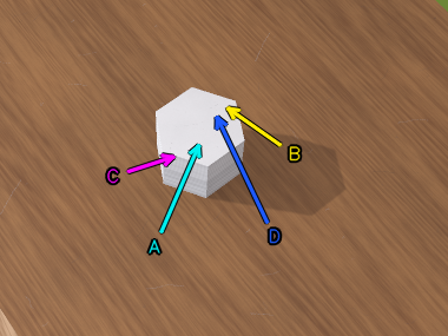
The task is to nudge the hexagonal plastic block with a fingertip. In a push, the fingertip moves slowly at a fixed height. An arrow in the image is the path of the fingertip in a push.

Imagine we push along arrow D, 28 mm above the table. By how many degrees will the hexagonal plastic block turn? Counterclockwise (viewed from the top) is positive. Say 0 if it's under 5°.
41
